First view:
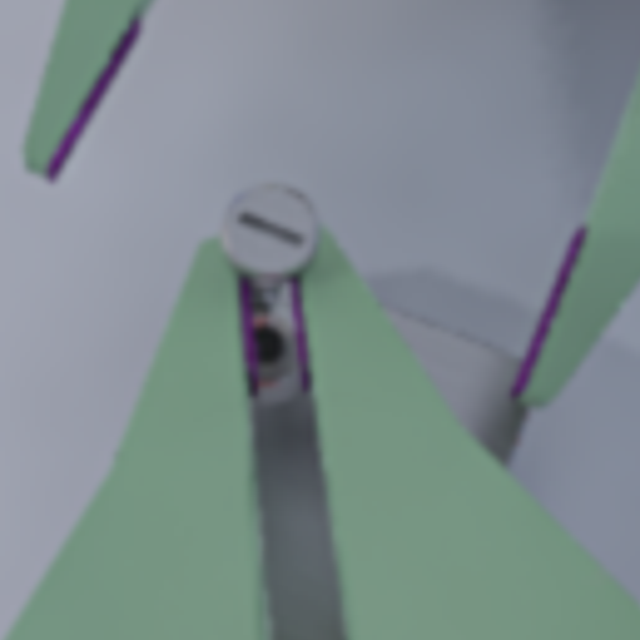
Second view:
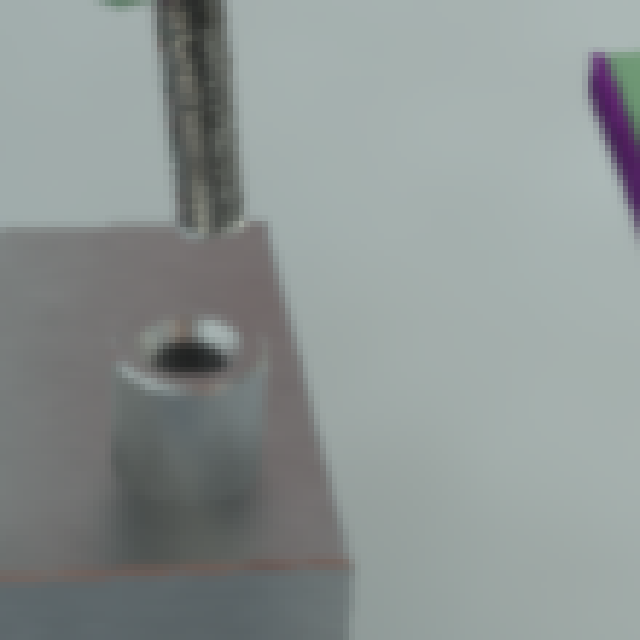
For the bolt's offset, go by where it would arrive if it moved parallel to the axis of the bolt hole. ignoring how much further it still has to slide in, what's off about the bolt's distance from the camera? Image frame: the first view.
it's too far

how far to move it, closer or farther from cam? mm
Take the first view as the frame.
closer, 3.0 mm

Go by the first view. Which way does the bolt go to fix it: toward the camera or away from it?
Toward the camera, 3.0 mm.

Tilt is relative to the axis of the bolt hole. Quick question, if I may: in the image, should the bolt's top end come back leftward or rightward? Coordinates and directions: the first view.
It should come back 4° leftward.

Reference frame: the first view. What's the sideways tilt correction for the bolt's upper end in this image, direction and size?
Left, 4°

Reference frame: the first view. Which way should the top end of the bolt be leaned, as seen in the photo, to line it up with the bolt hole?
Left

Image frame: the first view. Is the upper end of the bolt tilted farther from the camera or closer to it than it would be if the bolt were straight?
closer

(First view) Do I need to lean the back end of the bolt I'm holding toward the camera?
No.
